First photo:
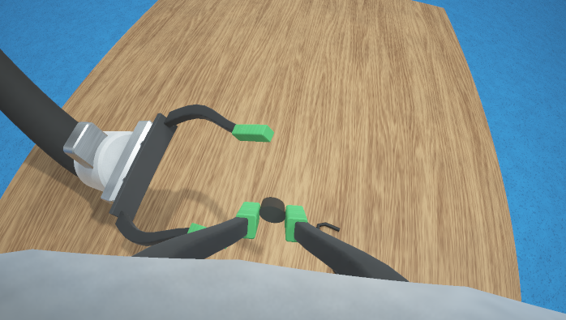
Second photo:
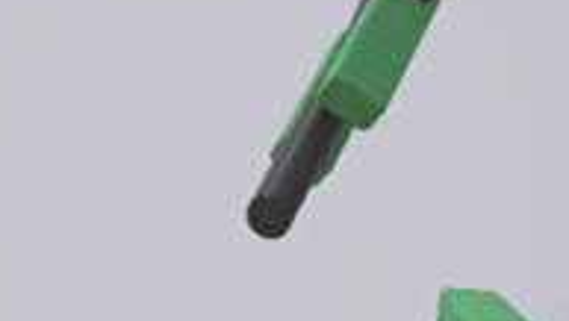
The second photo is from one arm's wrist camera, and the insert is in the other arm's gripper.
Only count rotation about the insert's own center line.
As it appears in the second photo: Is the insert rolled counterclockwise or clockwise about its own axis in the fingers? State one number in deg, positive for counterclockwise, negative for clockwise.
+9.9
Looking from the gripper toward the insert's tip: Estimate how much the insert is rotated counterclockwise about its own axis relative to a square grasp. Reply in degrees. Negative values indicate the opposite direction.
-9.9
